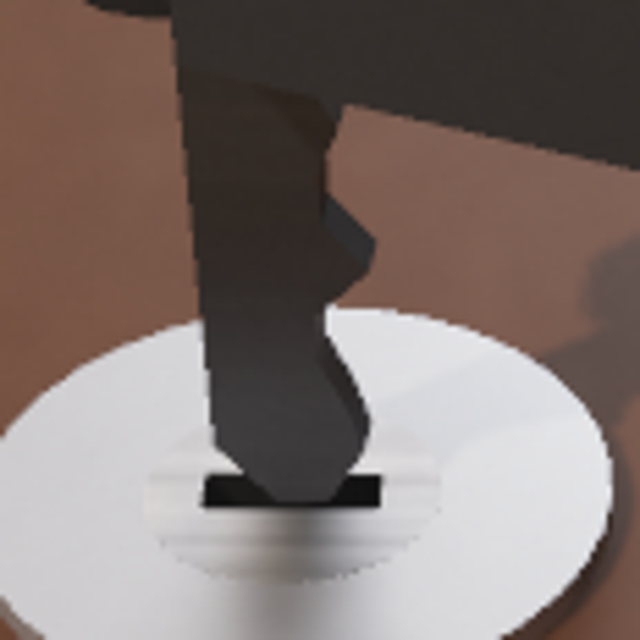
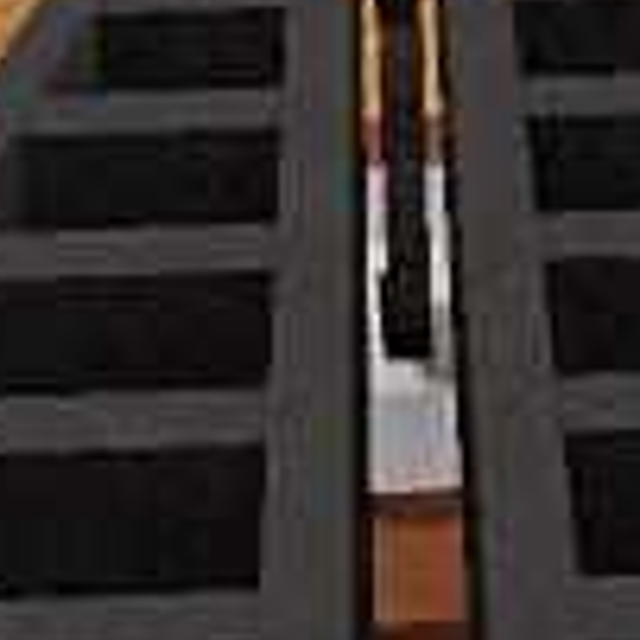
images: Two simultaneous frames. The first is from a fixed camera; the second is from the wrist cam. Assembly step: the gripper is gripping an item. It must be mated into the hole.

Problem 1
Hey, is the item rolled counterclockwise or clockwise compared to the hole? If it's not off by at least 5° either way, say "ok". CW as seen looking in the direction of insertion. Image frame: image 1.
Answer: ok
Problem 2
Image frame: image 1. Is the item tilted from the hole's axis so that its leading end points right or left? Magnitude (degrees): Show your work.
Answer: Leading end at [306, 486]
20 mm back along its center line: [275, 118]
If it were straight, that would be at [275, 118]
The difference has a component of 0.0 px right
At about 23.05 px/mm, that's 0.0 / 23.05 = 0.0 mm
Its back end leans asin(0.0 / 20) = 0° that way
Answer: 0°
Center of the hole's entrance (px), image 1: [292, 492]
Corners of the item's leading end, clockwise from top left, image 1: [285, 469], [335, 471], [327, 502], [277, 500]
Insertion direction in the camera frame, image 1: [0.07, 0.75, 0.66]
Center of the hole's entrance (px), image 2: [404, 315]
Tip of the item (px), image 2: [410, 319]
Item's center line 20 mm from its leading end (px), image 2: [398, 4]
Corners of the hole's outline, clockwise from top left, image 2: [374, 272], [424, 269], [436, 360], [383, 363]
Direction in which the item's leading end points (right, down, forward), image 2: [0.03, 0.88, 0.47]
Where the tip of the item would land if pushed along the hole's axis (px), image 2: [410, 322]
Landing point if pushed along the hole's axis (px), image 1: [306, 488]
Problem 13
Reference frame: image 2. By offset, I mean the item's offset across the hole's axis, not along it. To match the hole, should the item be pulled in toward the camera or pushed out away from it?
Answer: Pushed out
